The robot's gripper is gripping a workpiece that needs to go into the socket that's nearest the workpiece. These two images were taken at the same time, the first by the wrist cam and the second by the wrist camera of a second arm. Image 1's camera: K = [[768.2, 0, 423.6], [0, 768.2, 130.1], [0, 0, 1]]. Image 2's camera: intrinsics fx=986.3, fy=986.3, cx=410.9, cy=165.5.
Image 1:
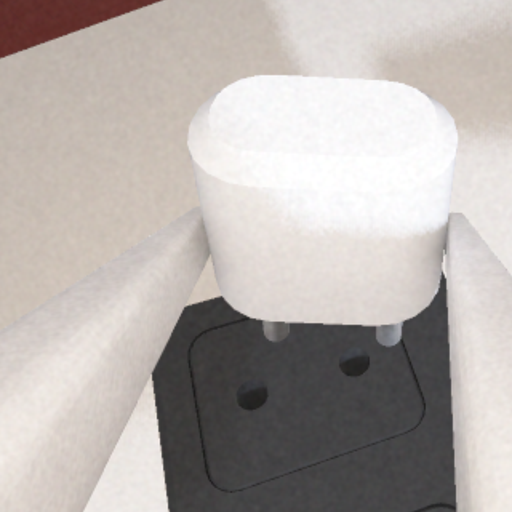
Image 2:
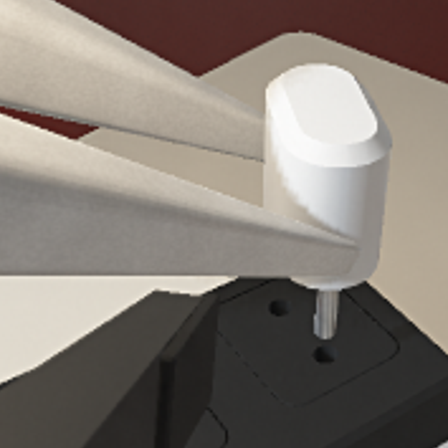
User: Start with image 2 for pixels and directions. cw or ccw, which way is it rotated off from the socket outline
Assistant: cw
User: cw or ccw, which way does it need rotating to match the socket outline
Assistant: ccw
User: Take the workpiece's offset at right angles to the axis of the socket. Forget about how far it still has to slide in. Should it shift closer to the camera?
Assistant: No
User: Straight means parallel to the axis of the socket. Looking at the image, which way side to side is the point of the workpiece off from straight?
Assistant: Left
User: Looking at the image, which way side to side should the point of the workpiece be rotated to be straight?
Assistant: Right
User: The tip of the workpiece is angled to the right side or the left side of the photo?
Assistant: It is angled to the left side.
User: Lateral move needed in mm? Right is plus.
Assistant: -3.0 mm
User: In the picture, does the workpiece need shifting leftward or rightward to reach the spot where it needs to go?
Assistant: It needs shifting leftward.
